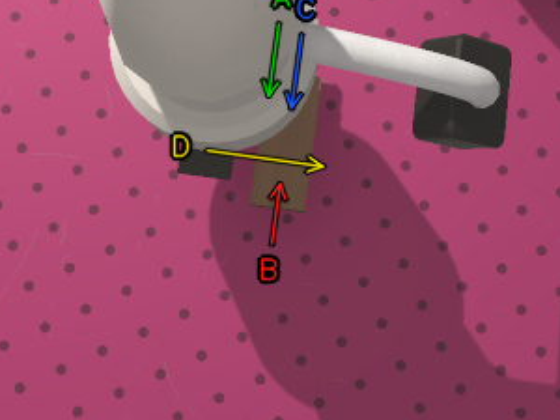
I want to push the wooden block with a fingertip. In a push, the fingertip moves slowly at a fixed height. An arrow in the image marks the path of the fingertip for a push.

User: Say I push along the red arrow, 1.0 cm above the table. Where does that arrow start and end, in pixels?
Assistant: From [271, 244] to [280, 183]

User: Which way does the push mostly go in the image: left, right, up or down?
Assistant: up

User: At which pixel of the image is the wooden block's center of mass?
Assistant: [286, 142]

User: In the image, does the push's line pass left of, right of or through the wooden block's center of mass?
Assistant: Through it

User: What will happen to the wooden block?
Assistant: It slides along with almost no turn.
